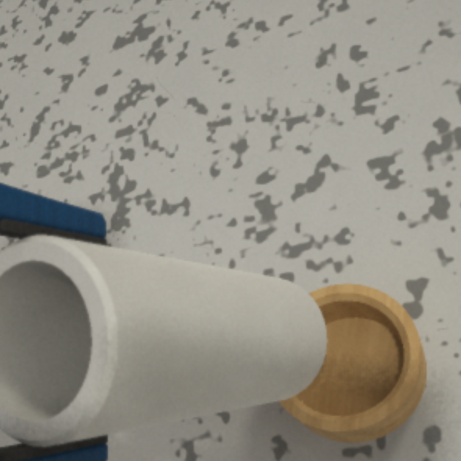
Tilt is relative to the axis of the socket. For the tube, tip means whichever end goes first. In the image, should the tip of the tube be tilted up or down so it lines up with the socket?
down
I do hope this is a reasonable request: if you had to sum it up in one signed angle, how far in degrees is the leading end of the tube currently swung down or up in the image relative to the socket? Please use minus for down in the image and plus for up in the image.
+17°
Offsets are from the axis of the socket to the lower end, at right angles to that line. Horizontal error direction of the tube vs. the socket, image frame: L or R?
L
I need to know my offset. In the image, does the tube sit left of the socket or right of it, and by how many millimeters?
Left of it, 18.0 mm
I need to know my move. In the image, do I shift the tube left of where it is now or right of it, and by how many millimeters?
Right of it, 18.0 mm
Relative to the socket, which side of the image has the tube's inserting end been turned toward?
Right
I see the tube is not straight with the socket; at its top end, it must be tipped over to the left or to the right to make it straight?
It must be tipped to the right.
